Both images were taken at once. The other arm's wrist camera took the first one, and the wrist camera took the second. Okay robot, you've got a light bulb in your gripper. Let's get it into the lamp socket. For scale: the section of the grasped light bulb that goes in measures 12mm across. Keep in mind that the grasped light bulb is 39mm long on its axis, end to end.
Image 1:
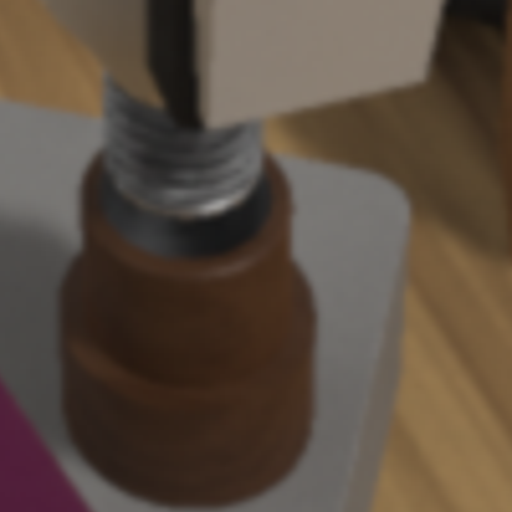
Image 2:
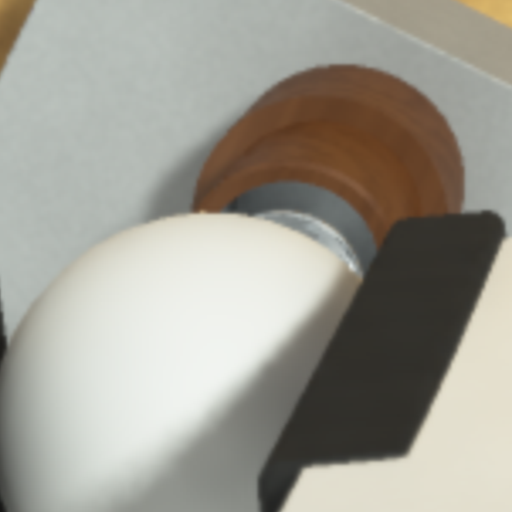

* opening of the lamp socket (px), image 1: [185, 193]
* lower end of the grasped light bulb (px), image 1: [183, 161]
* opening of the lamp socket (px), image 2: [290, 268]
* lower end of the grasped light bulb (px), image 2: [284, 286]
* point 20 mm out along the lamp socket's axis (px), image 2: [233, 356]
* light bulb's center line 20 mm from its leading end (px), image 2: [227, 380]
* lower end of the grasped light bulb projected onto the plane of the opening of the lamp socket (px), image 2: [294, 271]
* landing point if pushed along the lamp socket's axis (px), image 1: [183, 197]
